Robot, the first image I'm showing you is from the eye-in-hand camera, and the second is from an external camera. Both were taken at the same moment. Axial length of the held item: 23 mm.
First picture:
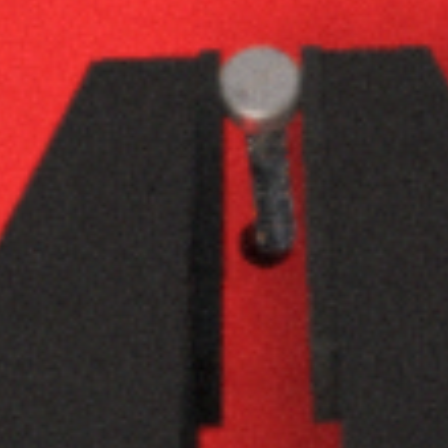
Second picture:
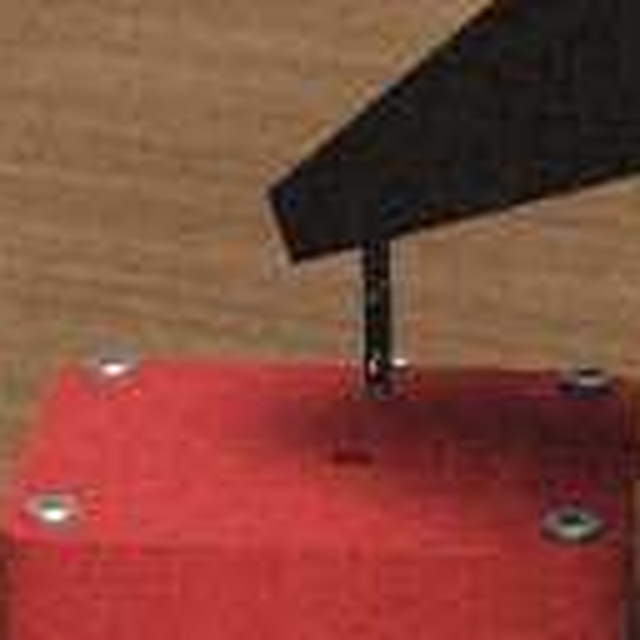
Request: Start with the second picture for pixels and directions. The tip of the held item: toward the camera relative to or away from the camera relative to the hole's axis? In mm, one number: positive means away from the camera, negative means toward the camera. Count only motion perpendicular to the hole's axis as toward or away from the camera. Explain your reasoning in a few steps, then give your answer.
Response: The second picture: leading end at (379, 395), hole at (350, 458)
The first picture: leading end at (276, 235), hole at (266, 242)
Let g be the gap along the axis, d the offset away from the second picture's camera, and s the offset to the right in the second picture
s ≈ 2.6 mm
In the second picture it looks 6.0 mm out along the axis: 0.94 g + 0.33 d = 6.0
In the first picture it looks 0.8 mm across the axis (right is positive): 0.76 d + 0.65 s = 0.8
Solving: g = 6.8 mm, d = -1.2 mm
Answer: -1.2
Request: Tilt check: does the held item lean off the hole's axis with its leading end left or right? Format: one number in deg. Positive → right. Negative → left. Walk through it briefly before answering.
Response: Leading end at (379, 395)
10 mm back along its center line: (376, 293)
If it were straight, that would be at (381, 293)
The difference has a component of 4.3 px left
At about 10.63 px/mm, that's 4.3 / 10.63 = 0.4 mm
Its rear end leans asin(0.4 / 10) = 2° that way, so its leading end points right
Answer: 2
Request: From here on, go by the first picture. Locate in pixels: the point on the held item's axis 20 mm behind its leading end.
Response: (261, 98)
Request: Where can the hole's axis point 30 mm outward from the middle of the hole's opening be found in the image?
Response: (251, 51)
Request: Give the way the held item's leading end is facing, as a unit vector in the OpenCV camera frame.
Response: [0.04, 0.55, 0.83]
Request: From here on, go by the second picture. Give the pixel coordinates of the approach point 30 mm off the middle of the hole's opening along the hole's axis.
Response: (356, 151)
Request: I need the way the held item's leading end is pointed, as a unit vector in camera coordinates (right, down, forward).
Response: [0.07, 0.88, 0.46]
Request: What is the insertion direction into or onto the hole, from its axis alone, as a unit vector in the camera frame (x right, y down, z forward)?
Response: [0.03, 0.88, 0.48]
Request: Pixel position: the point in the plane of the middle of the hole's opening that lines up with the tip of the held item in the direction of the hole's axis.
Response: (377, 462)
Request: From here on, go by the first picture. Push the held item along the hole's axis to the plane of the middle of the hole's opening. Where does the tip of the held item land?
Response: (278, 274)
